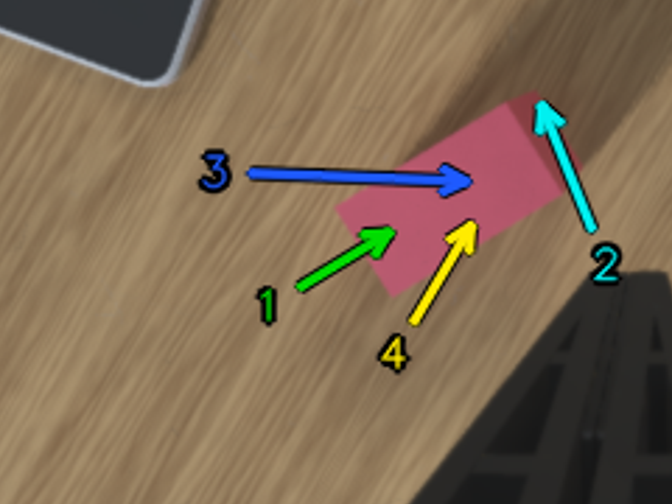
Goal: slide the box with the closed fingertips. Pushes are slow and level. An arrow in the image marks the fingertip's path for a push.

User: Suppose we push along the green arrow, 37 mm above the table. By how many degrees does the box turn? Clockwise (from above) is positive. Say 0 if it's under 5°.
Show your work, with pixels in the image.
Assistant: The push goes from [300, 286] to [388, 232].
In the image, it goes mostly right.
The center of mass is at [469, 186]. Projected to the push's height, it's at [461, 191].
The push's line passes through the center of mass.
Pushing right, through the center of mass, slides it with almost no turn.
Answer: 0
